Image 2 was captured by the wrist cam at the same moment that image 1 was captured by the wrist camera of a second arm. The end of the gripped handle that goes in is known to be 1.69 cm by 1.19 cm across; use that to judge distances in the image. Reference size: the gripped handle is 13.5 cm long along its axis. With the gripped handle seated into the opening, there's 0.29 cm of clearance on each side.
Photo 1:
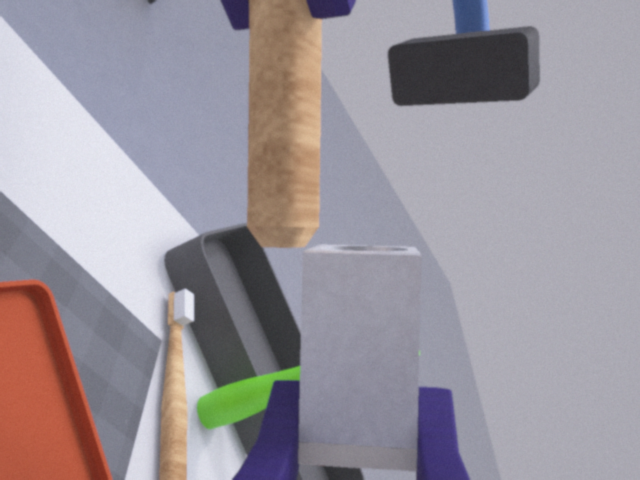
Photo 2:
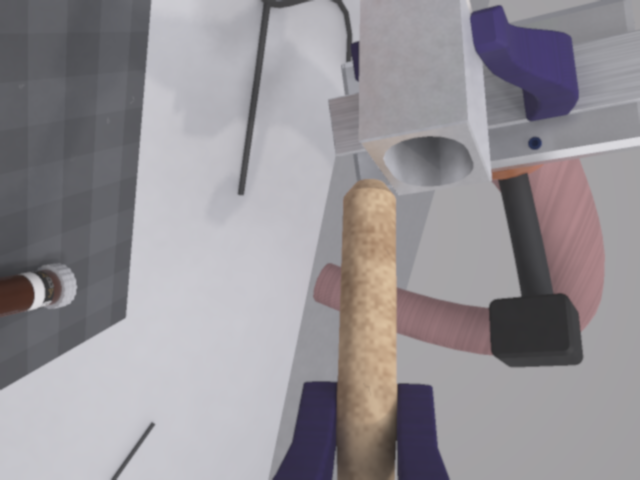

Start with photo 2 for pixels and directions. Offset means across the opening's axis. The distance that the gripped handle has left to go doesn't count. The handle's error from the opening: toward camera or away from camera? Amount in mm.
Away from camera, 11.2 mm.
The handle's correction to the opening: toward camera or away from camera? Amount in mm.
Toward camera, 11.2 mm.
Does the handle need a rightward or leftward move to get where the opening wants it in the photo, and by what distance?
Rightward, 13.1 mm
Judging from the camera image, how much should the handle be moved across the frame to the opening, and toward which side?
13.1 mm toward the right
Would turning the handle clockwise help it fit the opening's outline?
No.
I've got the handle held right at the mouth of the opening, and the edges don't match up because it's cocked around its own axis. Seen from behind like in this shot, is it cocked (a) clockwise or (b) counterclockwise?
a
